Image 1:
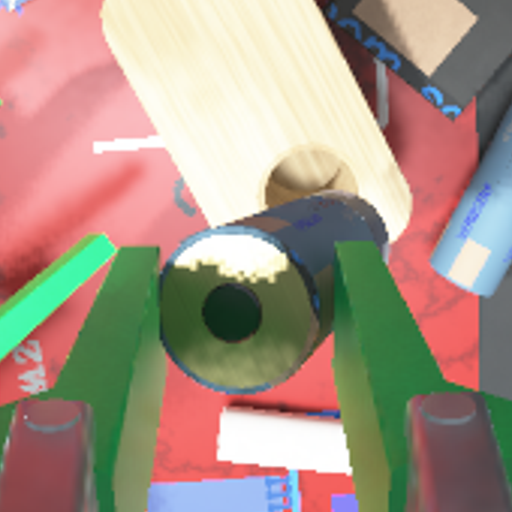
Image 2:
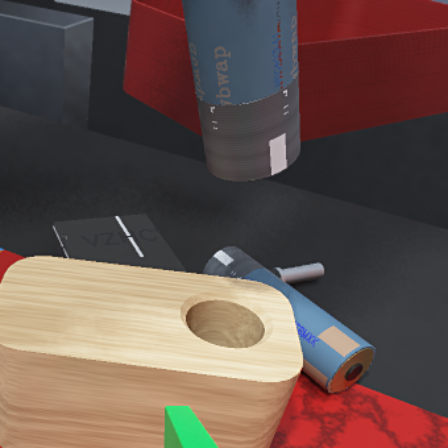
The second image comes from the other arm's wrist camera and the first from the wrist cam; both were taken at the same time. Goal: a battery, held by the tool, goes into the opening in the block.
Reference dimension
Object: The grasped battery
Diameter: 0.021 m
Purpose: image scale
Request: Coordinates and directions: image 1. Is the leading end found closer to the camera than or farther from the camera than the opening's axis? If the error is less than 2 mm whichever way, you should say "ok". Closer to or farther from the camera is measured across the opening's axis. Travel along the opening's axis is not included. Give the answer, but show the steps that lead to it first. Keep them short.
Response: Image 1: leading end at [335, 245], opening at [312, 197]
Image 2: leading end at [252, 156], opening at [226, 318]
Let g be the gap along the axis, d the offset away from image 1's camera, and s the offset to the right in image 1
s ≈ 2.3 mm
In image 1 it looks 9.8 mm out along the axis: 0.31 g + 0.95 d - 0.02 s = 9.8
In image 2 it looks 37.9 mm out along the axis: 0.81 g - 0.02 d + 0.58 s = 37.9
Solving: g = 45.0 mm, d = -4.3 mm
Final answer: closer
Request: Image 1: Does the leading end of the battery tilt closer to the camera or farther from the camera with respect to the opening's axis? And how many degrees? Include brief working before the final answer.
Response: Leading end at [335, 245]
50 mm back along its center line: [272, 286]
If it were straight, that would be at [366, 365]
The difference has a component of 90.0 px closer to the camera
At about 6.41 px/mm, that's 90.0 / 6.41 = 14.0 mm
Its tail end leans asin(14.0 / 50) = 16° that way, so its leading end points farther from the camera
Final answer: 16° farther
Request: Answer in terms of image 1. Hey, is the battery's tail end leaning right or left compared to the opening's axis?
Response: left
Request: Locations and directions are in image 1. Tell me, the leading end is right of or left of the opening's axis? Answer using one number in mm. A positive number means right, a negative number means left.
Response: 2.3
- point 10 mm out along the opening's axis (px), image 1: [315, 210]
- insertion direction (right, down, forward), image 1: [-0.01, -0.26, 0.97]
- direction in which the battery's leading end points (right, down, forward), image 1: [0.26, -0.03, 0.97]
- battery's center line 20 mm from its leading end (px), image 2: [244, 71]
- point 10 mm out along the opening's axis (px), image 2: [234, 288]
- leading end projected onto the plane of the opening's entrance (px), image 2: [213, 309]
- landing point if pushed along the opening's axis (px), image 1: [317, 178]
